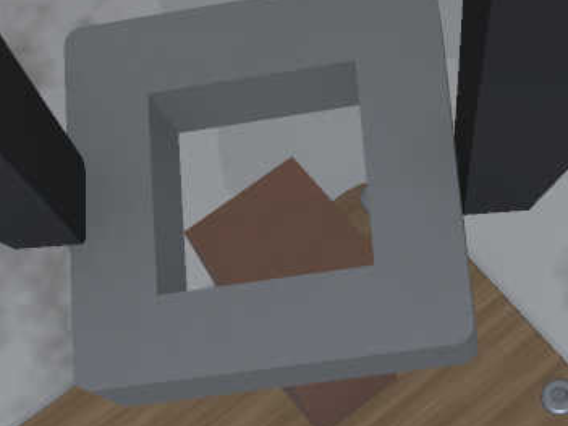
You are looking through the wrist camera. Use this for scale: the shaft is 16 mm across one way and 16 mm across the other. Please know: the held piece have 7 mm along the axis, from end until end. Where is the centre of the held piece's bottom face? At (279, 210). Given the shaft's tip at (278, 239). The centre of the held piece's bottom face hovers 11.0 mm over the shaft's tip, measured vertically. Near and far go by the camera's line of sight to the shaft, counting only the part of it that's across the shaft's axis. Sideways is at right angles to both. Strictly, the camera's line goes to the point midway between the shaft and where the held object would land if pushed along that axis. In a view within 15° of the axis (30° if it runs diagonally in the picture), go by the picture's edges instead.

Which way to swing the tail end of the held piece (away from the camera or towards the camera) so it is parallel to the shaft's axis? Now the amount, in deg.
away, 4°
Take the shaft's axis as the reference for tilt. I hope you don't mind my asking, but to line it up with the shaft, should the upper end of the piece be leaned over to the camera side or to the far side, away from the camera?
Far side
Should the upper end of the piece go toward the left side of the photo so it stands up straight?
No
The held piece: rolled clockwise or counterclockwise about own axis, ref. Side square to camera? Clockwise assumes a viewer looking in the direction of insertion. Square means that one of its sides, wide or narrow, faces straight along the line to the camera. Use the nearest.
clockwise
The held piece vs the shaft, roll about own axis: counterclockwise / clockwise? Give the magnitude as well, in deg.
clockwise, 34°
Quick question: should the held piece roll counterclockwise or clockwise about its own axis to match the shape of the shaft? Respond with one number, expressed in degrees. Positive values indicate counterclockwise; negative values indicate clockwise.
34
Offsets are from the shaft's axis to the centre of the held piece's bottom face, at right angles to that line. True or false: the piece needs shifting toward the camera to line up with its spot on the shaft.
False
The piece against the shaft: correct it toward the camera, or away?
away
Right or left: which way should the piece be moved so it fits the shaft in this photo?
left
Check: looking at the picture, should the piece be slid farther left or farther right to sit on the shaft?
Farther left
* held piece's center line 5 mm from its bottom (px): (264, 188)
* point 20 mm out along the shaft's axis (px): (235, 131)
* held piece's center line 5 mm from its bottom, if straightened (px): (269, 182)
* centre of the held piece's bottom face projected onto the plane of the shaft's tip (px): (298, 261)
